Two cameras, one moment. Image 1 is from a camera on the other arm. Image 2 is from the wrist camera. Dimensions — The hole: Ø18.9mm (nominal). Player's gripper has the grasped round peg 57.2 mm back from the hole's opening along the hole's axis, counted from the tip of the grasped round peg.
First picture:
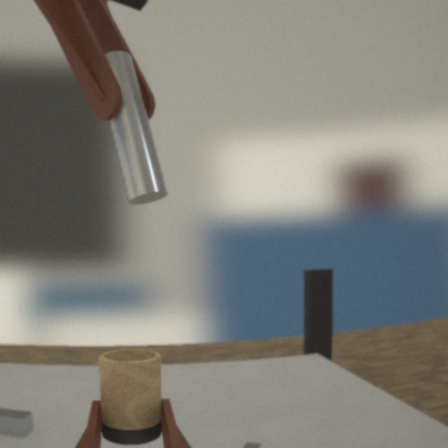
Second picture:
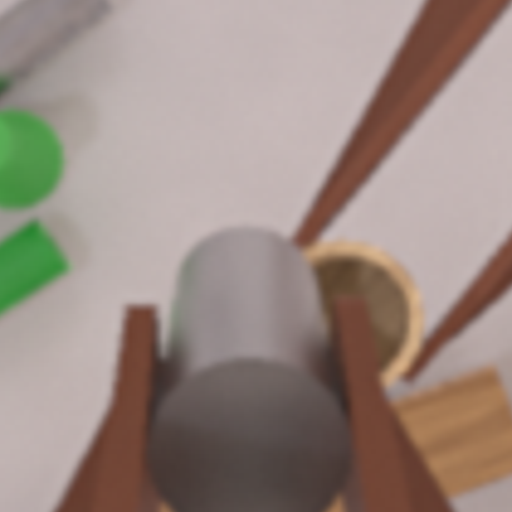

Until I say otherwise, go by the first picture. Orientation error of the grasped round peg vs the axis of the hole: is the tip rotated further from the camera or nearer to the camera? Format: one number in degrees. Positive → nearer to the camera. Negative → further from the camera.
7

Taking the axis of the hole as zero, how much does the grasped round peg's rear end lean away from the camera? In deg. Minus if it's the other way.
7

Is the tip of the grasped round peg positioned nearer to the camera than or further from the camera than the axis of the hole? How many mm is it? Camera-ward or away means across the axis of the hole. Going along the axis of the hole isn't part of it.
3.6 mm further

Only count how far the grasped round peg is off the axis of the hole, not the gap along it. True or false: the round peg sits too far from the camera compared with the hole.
True

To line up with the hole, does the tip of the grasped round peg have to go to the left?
yes

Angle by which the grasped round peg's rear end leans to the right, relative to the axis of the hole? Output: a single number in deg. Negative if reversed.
-12

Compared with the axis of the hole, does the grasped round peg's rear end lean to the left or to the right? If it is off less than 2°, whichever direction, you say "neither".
left
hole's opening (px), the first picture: (129, 355)
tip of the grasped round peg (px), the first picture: (148, 198)
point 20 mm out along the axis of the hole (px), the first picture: (128, 300)
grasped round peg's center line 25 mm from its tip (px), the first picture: (133, 137)
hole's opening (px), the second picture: (340, 320)
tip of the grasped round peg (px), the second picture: (245, 293)
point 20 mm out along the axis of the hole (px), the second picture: (336, 319)
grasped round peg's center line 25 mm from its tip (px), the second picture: (246, 345)
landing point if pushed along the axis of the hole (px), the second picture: (276, 301)
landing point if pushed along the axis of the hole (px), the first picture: (152, 352)

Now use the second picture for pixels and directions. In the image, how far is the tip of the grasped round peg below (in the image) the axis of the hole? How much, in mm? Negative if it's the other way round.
-2.7

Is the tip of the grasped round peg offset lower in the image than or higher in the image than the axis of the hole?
higher

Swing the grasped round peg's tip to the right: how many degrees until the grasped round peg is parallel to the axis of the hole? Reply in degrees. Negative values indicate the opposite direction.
4

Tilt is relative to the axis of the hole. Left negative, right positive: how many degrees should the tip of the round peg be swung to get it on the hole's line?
4°
